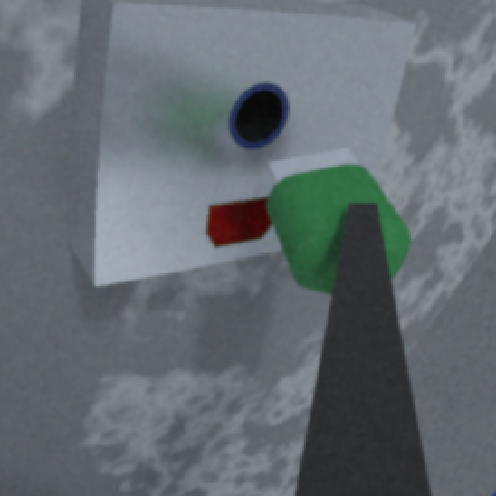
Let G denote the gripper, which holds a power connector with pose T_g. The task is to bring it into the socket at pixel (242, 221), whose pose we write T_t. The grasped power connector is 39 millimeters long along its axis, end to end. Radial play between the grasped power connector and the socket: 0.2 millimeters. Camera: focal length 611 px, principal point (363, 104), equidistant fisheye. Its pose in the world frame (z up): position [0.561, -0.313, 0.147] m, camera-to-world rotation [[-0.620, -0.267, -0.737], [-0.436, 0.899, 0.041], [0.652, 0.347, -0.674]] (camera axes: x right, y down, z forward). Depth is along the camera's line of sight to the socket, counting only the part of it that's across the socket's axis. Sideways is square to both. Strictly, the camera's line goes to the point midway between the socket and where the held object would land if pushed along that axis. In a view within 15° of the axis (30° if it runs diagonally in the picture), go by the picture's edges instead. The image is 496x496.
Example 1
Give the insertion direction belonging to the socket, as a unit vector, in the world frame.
[0.00, 0.00, -1.00]
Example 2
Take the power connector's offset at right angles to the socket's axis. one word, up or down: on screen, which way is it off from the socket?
up
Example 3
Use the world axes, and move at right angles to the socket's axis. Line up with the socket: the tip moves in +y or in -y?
+y
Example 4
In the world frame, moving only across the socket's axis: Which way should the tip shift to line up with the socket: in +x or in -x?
+x
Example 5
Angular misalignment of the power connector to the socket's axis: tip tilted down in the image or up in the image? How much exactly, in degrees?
Up, 17°
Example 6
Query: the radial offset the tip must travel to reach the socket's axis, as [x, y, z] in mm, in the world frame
[5.4, 20.4, 0.0]
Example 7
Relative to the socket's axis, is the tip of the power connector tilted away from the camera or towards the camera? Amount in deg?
Away, 12°
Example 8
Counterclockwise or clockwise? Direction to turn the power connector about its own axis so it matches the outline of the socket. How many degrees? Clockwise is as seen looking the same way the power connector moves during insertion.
Clockwise, 16°
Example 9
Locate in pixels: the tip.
(309, 174)
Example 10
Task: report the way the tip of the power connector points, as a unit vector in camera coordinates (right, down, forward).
[-0.35, -0.43, 0.83]
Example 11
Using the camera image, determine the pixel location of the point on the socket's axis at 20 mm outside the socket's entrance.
(284, 260)
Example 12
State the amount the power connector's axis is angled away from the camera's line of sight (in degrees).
36°
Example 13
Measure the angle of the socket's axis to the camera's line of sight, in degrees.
45°
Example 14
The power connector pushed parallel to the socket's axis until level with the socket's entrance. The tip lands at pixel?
(288, 159)
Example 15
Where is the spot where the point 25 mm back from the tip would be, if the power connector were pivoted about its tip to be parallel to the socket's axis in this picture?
(374, 220)
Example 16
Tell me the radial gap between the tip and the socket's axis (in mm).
21.1 mm
